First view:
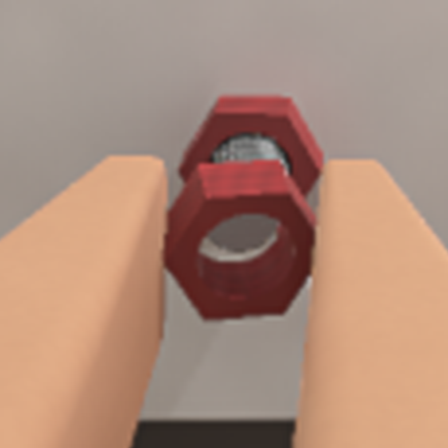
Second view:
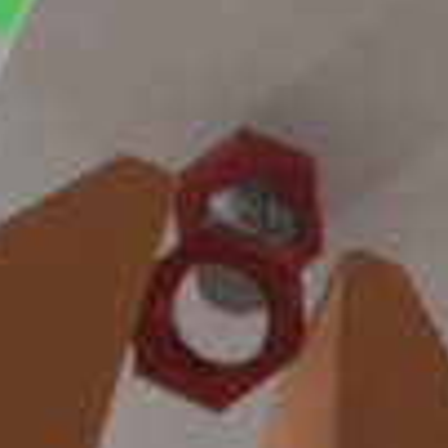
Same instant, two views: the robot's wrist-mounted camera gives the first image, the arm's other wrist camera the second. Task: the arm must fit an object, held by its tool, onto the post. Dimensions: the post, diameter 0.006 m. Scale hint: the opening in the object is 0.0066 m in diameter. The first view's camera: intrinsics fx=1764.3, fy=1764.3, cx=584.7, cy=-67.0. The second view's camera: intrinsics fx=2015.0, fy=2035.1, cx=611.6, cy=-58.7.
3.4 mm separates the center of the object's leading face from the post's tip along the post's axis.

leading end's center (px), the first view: [236, 220]
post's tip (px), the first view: [240, 215]
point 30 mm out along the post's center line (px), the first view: [198, 405]
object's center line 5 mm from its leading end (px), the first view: [246, 256]
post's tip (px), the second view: [237, 275]
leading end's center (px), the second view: [228, 308]
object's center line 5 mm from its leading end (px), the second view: [210, 320]
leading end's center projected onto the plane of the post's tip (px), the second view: [232, 288]
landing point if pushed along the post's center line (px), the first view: [240, 203]

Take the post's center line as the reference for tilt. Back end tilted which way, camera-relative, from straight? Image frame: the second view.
Toward the camera.

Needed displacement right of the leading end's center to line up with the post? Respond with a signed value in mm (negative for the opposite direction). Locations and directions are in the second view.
0.2

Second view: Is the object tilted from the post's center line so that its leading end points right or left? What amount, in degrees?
right, 10 degrees

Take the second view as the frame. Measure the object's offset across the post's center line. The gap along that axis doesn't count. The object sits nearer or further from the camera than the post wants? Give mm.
Further, 0.9 mm.
